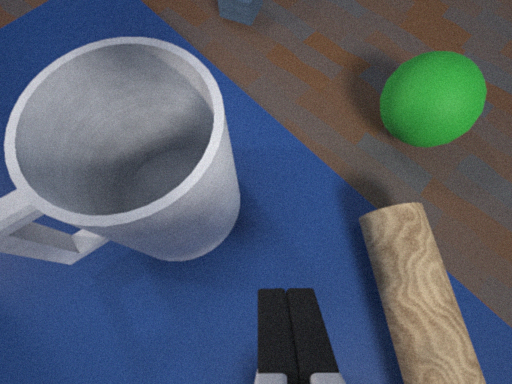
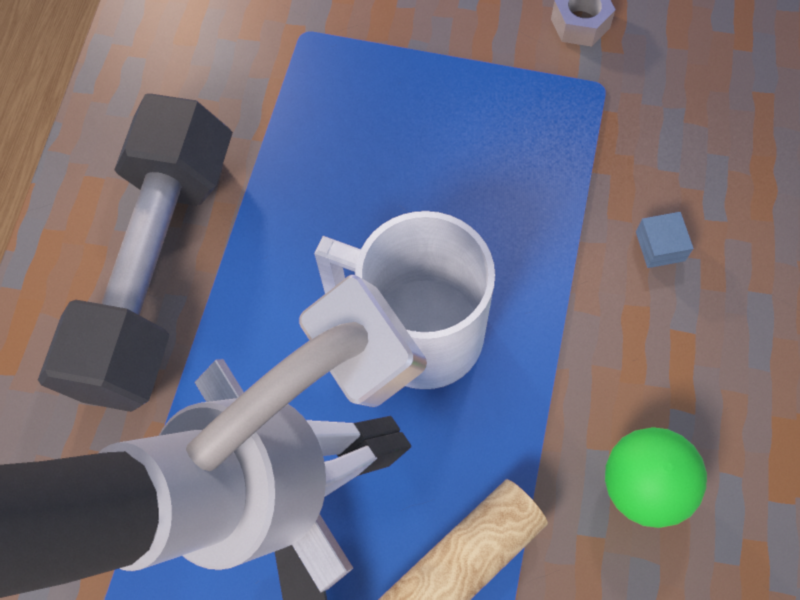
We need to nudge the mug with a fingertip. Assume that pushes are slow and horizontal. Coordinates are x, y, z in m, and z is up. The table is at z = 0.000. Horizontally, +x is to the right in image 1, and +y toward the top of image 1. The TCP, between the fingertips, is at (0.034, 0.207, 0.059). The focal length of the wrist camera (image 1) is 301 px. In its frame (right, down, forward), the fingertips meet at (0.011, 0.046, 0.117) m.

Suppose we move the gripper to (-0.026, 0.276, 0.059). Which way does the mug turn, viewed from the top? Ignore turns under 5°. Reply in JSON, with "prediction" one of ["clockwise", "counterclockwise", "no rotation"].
{"prediction": "counterclockwise"}

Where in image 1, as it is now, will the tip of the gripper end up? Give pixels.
(152, 151)
